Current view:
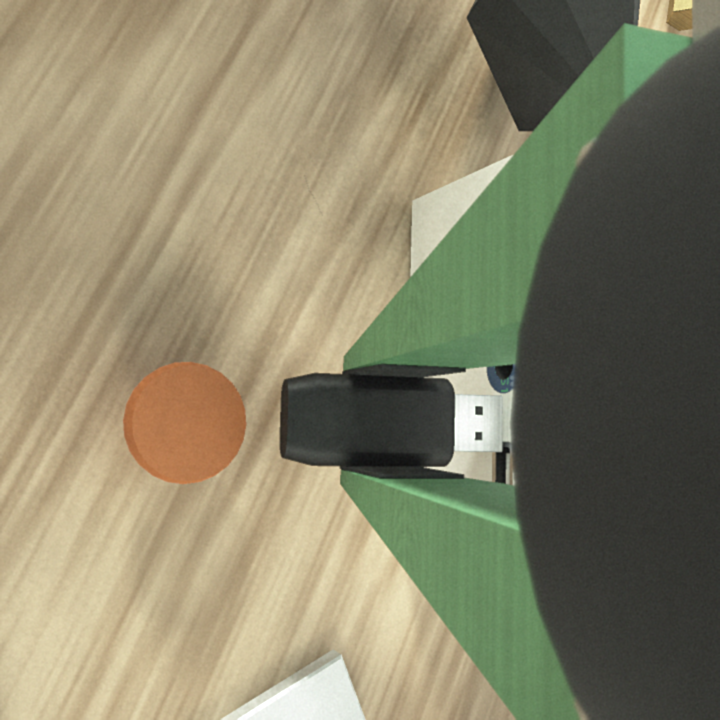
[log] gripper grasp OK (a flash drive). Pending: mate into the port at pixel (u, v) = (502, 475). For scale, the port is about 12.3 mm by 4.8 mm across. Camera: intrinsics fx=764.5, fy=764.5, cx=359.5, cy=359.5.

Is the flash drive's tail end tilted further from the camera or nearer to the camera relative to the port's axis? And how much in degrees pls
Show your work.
If it were straight, the flash drive would be seen about 52° from end-on
It's seen about 62° from end-on
Its tail end leans 62 - 52 = 10° further from the camera, so its tip points nearer to the camera
Answer: 10° further

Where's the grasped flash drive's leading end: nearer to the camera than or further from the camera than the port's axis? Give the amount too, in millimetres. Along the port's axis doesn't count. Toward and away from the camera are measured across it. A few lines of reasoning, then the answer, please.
Tip at (498, 423), port at (502, 475)
Gap along the axis ≈ 0.6 mm
Pushed straight in, it lands at (500, 423)
Its miss has a component of 1.8 px further from the camera
Scale that way ≈ 2.96 px/mm
Offset = 1.8 / 2.96 = 0.6 mm
Answer: 0.6 mm further

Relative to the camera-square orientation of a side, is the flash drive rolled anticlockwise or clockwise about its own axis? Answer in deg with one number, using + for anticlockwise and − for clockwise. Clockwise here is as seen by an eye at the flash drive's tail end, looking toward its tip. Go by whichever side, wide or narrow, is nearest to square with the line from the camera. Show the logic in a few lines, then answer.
Across its tip, its midline runs from (497, 451) to (498, 395)
Square to the camera, that would run from (497, 451) to (498, 395)
So it's rolled about 0°
Answer: 0

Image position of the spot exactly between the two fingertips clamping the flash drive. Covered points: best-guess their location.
(377, 420)

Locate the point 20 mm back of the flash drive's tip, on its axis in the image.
(411, 421)

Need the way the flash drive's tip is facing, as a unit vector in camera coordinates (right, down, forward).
[0.95, 0.05, 0.29]

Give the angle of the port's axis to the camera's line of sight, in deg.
51

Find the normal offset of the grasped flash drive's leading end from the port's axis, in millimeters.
11.1
